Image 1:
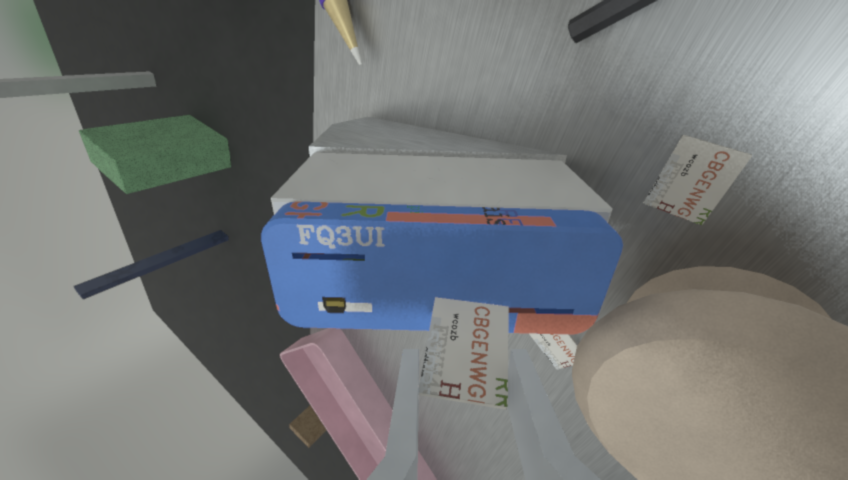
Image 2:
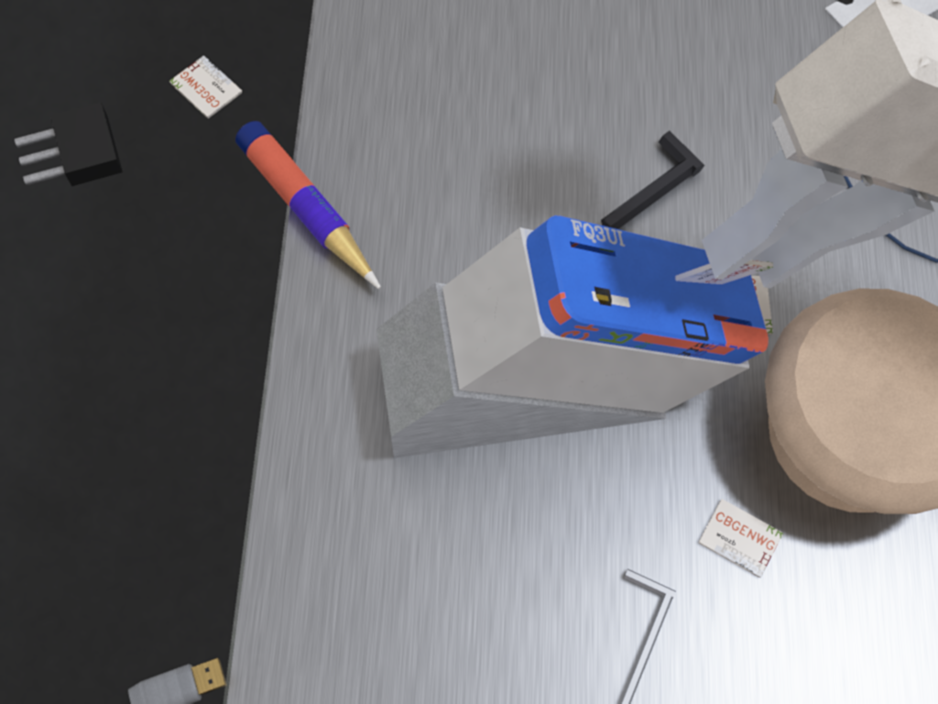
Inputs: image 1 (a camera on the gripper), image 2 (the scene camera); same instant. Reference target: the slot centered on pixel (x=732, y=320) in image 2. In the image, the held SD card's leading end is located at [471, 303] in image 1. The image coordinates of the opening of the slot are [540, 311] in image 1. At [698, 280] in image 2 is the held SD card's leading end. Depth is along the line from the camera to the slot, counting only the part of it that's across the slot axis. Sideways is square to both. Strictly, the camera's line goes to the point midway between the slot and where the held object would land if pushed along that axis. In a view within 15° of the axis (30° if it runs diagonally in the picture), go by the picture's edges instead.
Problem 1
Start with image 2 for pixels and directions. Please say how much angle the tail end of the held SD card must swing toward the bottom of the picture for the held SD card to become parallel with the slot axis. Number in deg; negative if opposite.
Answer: -8.9
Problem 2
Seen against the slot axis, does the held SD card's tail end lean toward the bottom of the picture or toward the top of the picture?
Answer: down
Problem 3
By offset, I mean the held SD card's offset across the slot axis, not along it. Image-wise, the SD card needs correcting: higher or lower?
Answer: Lower
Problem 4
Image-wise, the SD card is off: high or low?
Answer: High
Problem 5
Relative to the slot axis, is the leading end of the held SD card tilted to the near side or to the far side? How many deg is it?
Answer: 15.0° to the far side
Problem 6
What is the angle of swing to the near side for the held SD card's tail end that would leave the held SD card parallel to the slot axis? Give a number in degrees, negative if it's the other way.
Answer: -15.0
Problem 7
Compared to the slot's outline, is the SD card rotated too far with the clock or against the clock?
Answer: against
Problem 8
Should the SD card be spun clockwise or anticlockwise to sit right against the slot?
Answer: clockwise
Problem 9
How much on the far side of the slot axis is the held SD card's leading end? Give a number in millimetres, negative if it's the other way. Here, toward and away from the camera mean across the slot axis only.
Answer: -20
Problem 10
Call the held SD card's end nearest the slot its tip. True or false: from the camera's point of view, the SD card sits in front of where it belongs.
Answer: True
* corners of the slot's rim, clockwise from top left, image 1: [508, 307], [574, 309], [572, 314], [506, 312]
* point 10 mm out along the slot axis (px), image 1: [548, 330]
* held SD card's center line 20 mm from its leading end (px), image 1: [465, 359]
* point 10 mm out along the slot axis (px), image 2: [750, 310]
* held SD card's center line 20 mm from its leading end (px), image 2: [729, 269]
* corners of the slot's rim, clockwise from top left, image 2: [712, 314], [751, 321], [752, 326], [714, 319]
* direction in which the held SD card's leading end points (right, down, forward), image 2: [-0.46, 0.17, 0.87]
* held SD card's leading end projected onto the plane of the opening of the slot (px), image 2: [682, 289]
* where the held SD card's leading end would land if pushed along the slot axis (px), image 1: [468, 286]
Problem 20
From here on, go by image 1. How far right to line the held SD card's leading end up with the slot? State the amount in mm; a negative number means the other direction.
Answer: 22
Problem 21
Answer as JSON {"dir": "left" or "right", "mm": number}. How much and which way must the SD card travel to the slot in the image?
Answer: {"dir": "right", "mm": 22}
